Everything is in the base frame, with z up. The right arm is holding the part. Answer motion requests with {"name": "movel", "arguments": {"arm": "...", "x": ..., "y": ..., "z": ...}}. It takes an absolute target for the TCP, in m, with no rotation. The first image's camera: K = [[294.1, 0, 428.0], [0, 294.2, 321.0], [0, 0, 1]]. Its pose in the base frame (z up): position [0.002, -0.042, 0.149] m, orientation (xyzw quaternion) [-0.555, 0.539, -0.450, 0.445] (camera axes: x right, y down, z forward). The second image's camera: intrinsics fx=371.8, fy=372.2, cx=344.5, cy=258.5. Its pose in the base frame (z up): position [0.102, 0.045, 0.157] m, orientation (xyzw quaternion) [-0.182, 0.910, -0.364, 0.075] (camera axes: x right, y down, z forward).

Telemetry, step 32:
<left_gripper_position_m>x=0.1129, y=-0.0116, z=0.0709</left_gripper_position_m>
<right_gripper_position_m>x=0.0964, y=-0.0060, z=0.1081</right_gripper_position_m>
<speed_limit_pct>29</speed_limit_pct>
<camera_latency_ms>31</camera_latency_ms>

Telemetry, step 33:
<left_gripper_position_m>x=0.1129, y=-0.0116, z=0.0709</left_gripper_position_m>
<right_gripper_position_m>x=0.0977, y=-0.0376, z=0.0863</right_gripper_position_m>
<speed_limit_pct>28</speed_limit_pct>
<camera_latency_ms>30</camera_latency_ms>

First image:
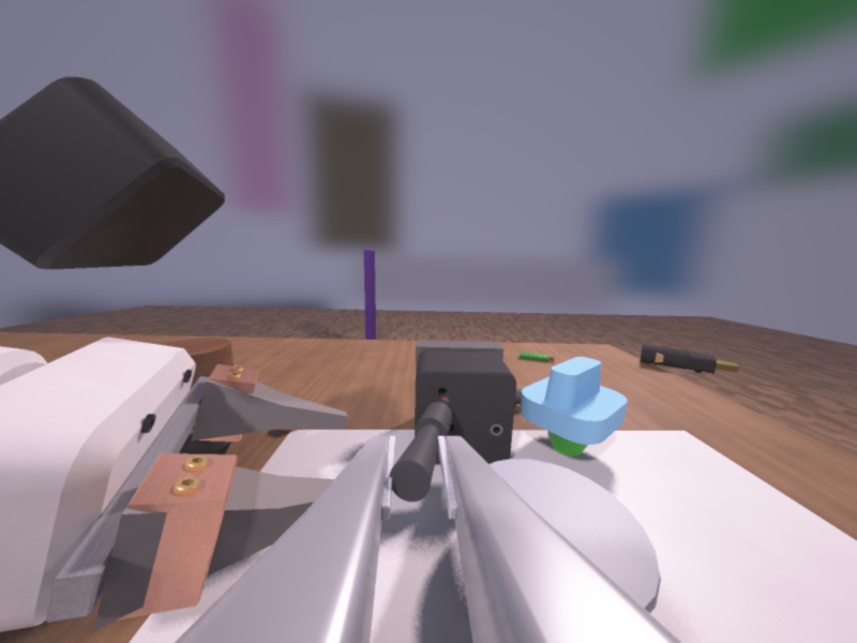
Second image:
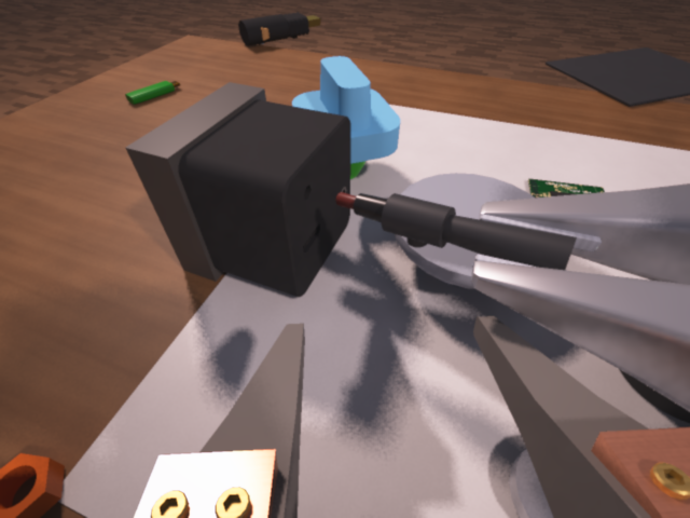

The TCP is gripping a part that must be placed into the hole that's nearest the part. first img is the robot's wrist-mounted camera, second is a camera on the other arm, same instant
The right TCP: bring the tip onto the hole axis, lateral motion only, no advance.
{"name": "movel", "arguments": {"arm": "right", "x": 0.0977, "y": -0.0368, "z": 0.0860}}

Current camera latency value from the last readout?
30 ms

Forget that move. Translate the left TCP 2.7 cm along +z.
{"name": "movel", "arguments": {"arm": "left", "x": 0.1129, "y": -0.0116, "z": 0.0979}}
